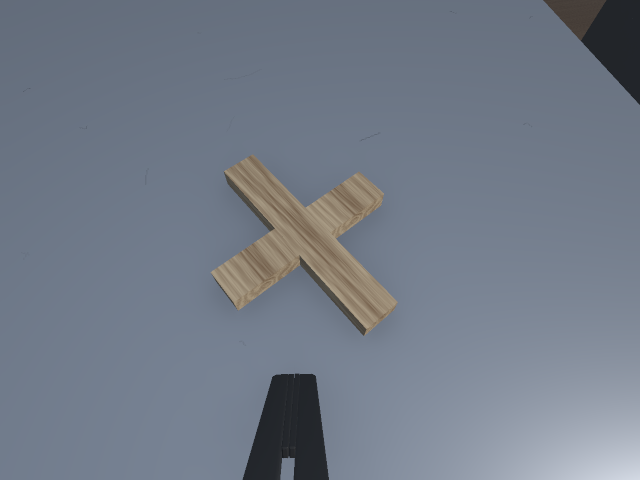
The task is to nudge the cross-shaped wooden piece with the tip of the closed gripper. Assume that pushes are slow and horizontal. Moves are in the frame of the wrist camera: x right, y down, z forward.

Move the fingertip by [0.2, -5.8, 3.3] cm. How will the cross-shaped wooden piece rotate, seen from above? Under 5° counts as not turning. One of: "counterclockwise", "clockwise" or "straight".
straight
